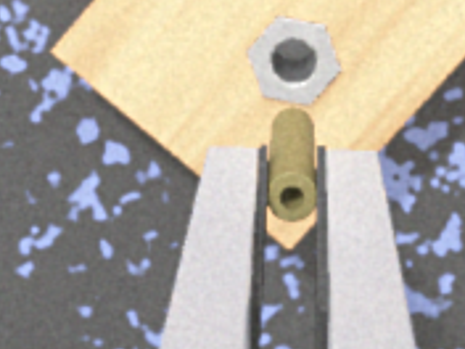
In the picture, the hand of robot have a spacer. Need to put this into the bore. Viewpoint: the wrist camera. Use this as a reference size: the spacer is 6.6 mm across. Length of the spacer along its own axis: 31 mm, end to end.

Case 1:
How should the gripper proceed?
It's lined up and straight, so push it straight in.

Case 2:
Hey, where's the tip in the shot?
(292, 128)

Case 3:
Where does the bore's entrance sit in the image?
(293, 62)

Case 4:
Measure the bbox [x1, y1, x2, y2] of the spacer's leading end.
[271, 107, 314, 149]

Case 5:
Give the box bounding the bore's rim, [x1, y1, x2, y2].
[271, 40, 316, 84]

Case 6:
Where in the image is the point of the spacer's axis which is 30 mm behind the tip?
(292, 196)

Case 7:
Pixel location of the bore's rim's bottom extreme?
(293, 84)

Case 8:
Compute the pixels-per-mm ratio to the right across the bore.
5.5

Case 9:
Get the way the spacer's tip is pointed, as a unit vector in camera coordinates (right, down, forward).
[0.01, -0.15, 0.99]

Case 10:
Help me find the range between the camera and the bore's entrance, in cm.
24.4 cm

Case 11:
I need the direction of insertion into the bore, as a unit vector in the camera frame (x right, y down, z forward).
[0.02, -0.14, 0.99]

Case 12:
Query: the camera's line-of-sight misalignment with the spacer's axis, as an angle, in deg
17°

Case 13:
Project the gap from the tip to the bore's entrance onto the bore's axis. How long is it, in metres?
Hard to tell when looking along the axis: roughly 0.0300 to 0.0560 m. A side view would settle it.

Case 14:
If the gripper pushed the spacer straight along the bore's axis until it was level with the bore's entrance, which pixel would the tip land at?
(294, 62)

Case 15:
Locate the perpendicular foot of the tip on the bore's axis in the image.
(292, 128)

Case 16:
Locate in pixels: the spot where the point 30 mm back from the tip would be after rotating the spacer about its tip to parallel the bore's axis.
(291, 195)
